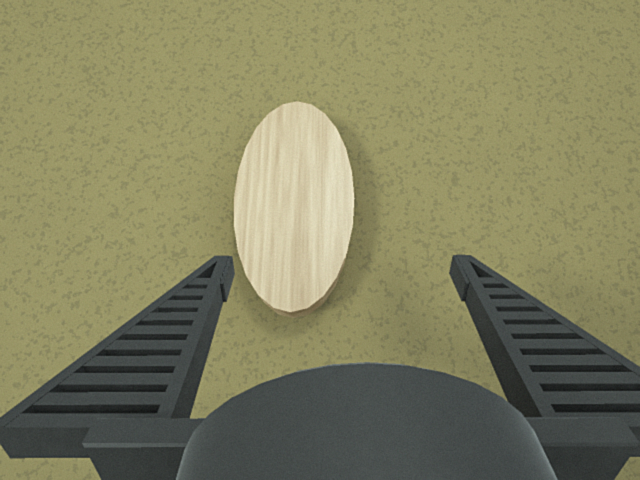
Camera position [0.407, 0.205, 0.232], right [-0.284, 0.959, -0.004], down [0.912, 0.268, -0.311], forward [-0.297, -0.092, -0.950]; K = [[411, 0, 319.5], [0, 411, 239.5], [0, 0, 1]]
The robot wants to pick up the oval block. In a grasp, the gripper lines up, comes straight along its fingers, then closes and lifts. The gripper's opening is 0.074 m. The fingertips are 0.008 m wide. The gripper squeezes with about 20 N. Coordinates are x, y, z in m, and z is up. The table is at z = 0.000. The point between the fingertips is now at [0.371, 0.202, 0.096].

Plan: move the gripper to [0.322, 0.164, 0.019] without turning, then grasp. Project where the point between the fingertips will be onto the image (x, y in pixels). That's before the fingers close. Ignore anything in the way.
[294, 200]

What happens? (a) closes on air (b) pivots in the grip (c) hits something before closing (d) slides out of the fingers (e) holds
e

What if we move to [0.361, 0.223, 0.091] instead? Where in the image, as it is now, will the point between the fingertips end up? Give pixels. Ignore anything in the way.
[407, 258]

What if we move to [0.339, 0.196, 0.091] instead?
[349, 185]
